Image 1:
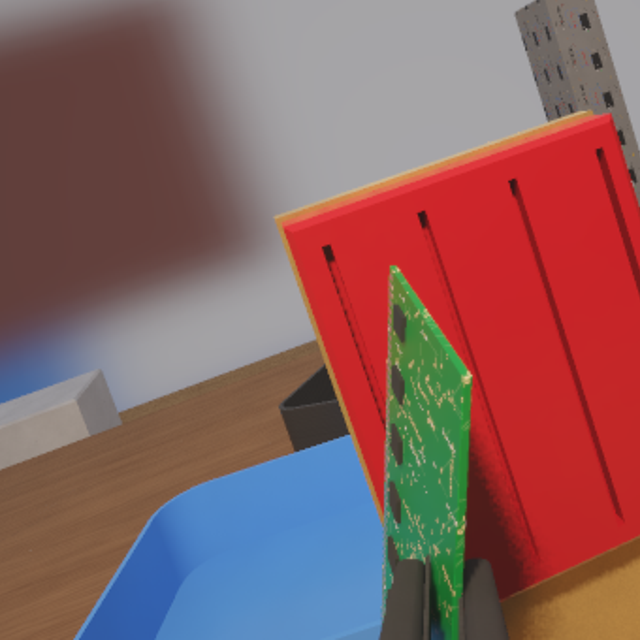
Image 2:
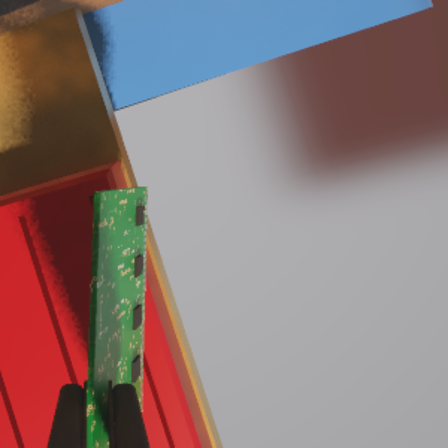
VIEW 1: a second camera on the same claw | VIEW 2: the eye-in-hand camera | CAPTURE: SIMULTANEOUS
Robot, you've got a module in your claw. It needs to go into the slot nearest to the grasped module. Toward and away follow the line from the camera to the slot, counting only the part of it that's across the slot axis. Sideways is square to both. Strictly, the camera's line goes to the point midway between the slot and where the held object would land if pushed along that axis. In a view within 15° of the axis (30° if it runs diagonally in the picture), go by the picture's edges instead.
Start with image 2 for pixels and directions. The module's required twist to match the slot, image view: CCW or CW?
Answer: CCW
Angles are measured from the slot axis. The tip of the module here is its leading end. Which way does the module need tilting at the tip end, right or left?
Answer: Left
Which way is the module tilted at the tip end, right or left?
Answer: Right
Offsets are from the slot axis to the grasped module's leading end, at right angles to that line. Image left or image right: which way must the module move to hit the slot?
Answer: Image left
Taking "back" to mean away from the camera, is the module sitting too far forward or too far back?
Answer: too far forward
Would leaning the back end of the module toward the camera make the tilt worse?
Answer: Yes
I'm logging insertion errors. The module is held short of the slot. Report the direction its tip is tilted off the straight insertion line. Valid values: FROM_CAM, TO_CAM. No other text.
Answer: FROM_CAM
